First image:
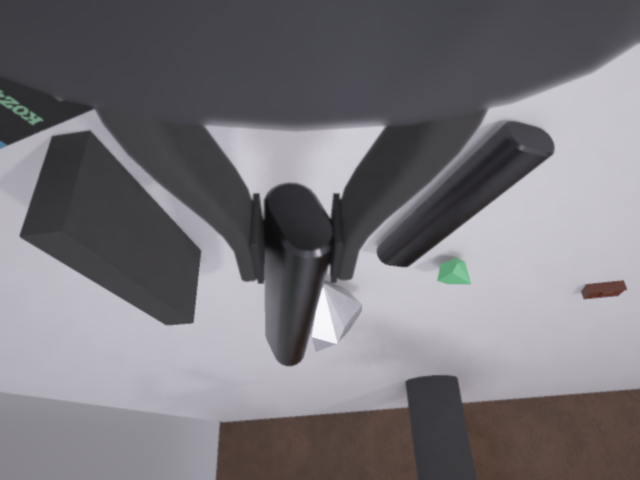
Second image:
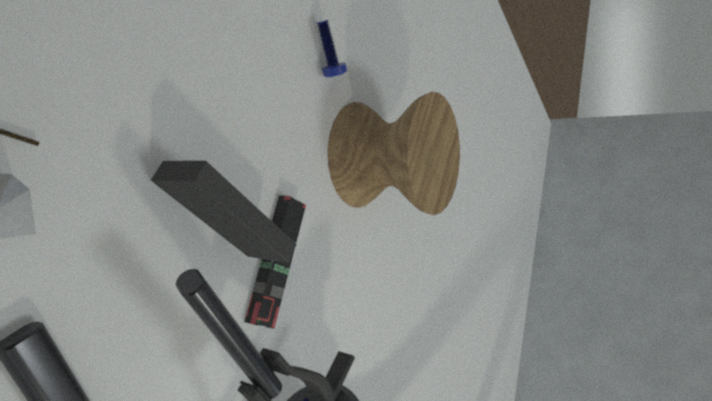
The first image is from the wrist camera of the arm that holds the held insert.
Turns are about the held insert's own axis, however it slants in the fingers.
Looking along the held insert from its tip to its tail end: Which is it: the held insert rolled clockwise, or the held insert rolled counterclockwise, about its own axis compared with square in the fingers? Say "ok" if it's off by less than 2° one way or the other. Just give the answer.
clockwise
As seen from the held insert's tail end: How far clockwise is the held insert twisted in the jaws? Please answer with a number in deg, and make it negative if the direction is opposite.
-26
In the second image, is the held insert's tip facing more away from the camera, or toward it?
toward
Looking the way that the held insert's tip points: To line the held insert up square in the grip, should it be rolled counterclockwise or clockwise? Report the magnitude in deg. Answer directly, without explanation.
clockwise, 26°
